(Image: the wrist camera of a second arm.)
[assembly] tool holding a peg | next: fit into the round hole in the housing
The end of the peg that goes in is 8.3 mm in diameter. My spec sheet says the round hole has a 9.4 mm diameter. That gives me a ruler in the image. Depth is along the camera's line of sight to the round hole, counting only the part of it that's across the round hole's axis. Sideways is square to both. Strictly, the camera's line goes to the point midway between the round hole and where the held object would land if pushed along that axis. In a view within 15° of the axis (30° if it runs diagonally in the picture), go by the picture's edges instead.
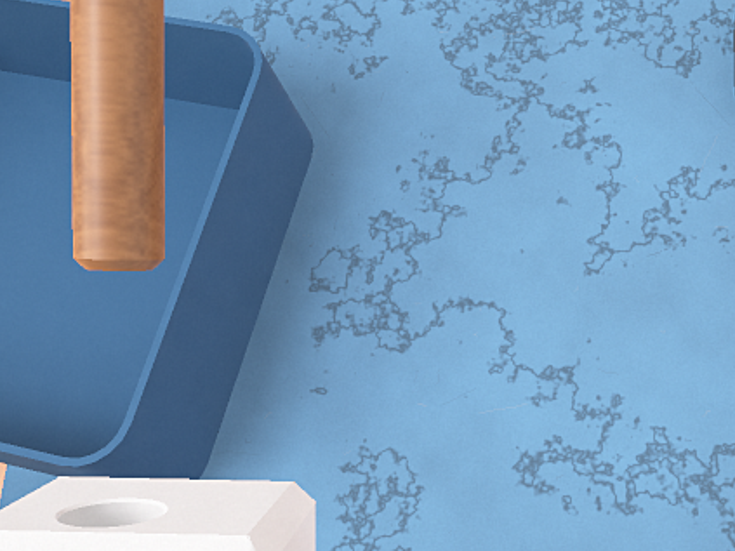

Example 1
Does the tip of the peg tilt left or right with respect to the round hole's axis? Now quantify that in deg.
0°
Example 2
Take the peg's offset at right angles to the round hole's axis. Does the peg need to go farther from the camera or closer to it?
Closer to the camera, by 3.1 mm.
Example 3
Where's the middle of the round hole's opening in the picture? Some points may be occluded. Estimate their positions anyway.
x=112, y=512
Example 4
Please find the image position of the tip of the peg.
x=119, y=269
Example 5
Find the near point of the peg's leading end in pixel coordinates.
x=119, y=271
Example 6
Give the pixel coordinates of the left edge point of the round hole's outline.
x=58, y=516
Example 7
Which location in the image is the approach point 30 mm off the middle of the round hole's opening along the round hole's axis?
x=110, y=196
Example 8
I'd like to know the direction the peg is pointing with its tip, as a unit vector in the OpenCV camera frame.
[-0.03, 1.00, 0.08]
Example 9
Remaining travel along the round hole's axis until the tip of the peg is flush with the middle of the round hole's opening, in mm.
23.1 mm
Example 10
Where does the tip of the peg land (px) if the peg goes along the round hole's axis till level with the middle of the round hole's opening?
x=120, y=503
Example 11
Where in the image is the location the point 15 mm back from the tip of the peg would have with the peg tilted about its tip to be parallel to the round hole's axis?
x=118, y=112
